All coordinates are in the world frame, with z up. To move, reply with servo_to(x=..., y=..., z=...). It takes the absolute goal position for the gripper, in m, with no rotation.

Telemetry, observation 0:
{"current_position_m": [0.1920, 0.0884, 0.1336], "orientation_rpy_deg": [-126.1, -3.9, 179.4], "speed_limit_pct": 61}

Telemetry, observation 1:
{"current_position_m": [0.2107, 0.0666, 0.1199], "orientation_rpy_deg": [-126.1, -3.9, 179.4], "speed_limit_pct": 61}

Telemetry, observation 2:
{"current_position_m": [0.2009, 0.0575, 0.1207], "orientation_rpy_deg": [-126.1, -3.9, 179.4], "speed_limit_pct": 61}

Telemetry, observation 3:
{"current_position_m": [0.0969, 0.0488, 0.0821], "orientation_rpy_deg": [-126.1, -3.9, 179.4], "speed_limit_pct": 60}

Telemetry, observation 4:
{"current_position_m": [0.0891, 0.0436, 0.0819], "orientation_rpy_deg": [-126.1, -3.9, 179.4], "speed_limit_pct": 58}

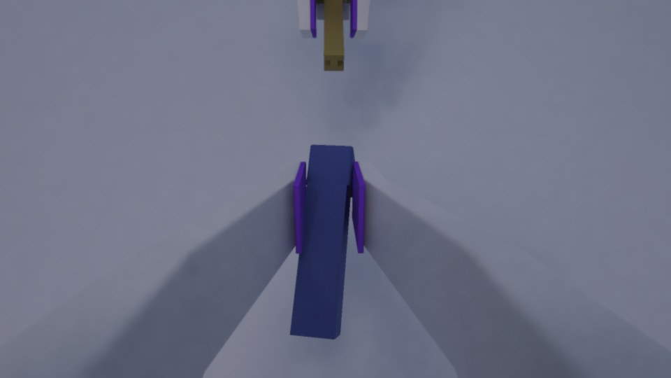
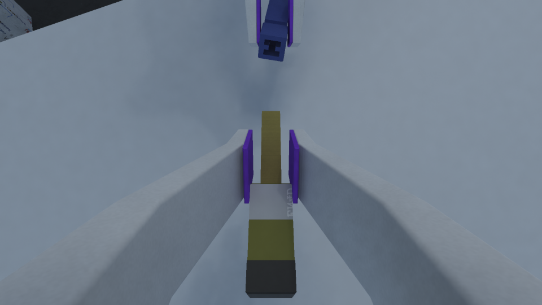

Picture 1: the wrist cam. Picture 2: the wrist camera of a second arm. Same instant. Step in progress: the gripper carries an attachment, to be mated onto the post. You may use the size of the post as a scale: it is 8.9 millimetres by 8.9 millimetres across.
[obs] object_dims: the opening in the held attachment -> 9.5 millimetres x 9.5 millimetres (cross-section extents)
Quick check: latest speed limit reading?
58%
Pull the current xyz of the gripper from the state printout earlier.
[0.0891, 0.0436, 0.0819]
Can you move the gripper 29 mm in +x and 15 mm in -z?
servo_to(x=0.1181, y=0.0436, z=0.0669)
